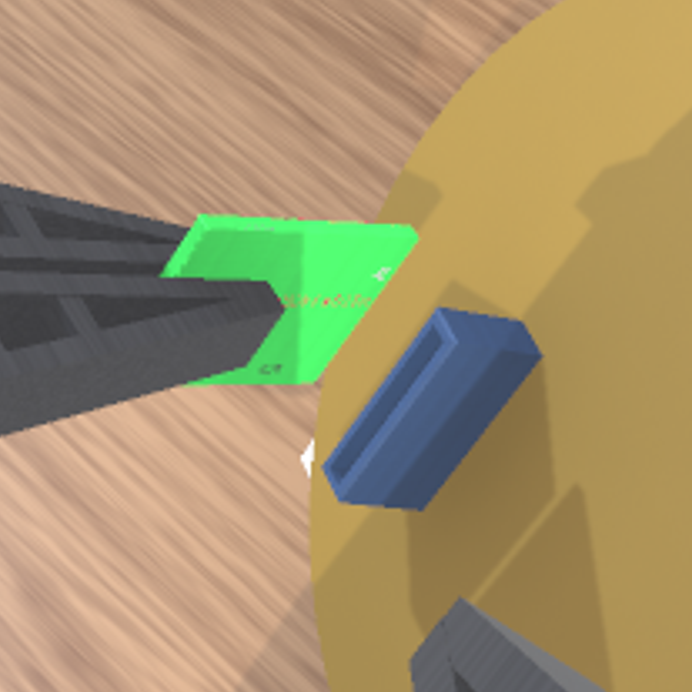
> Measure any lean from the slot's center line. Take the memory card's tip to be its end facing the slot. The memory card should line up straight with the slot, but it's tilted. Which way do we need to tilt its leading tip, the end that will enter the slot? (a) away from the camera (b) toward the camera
b
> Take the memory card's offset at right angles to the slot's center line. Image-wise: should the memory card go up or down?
Down
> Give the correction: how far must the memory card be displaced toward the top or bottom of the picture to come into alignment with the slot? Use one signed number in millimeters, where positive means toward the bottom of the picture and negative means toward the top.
+11 mm
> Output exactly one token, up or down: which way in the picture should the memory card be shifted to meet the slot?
down
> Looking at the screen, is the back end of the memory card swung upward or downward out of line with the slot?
downward
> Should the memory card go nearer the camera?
No
